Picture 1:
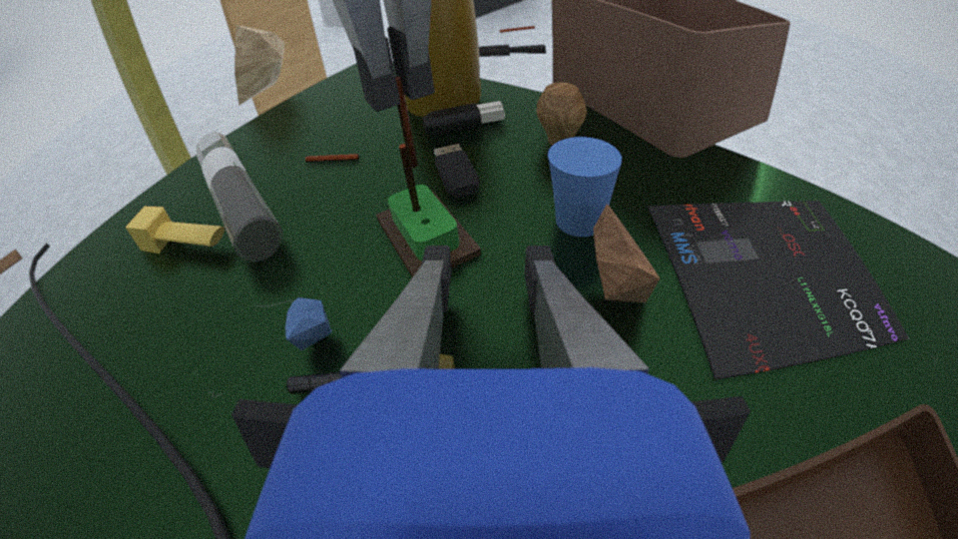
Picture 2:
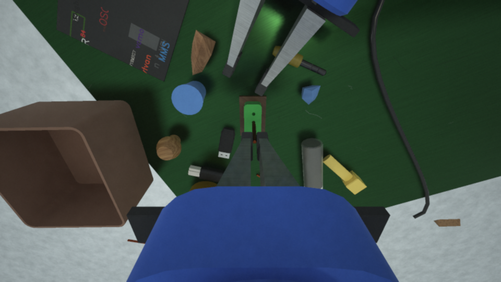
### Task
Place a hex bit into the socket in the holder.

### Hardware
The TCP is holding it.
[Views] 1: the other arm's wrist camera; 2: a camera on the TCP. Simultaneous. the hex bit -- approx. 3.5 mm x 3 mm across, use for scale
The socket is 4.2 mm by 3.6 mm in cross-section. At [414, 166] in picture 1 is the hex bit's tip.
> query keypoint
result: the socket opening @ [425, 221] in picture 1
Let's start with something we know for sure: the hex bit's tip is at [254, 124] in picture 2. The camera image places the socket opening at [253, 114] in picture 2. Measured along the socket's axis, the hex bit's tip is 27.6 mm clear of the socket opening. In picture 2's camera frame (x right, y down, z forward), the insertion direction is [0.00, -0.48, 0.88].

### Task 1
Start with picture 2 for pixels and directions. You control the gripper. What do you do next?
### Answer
It's lined up and straight, so guide it straight in.
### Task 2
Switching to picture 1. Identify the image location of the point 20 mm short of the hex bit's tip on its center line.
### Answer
[404, 119]
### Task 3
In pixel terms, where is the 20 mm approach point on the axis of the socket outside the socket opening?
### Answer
[417, 182]
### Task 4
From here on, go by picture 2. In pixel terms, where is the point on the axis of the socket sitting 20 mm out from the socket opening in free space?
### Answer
[253, 121]
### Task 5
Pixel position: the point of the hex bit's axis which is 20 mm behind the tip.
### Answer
[254, 133]
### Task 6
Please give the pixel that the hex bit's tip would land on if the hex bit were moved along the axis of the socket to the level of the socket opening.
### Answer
[253, 114]
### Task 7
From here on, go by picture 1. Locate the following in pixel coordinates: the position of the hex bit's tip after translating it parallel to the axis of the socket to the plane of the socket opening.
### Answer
[425, 221]
